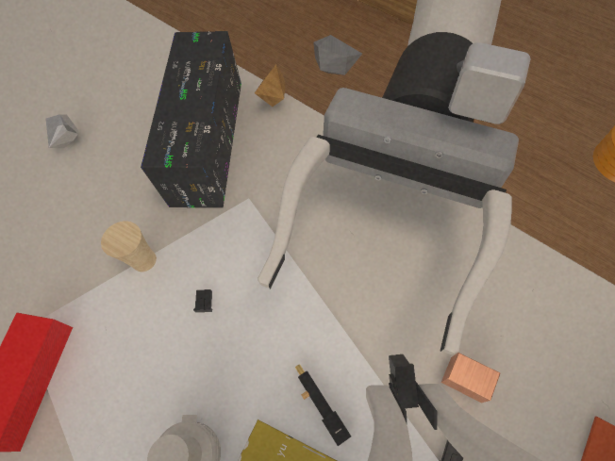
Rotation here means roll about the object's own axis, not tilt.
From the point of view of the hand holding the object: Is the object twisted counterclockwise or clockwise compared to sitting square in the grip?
Counterclockwise
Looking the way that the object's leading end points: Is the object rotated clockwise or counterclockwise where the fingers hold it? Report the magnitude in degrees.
Counterclockwise, 5°
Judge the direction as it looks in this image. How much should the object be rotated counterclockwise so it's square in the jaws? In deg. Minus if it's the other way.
-5
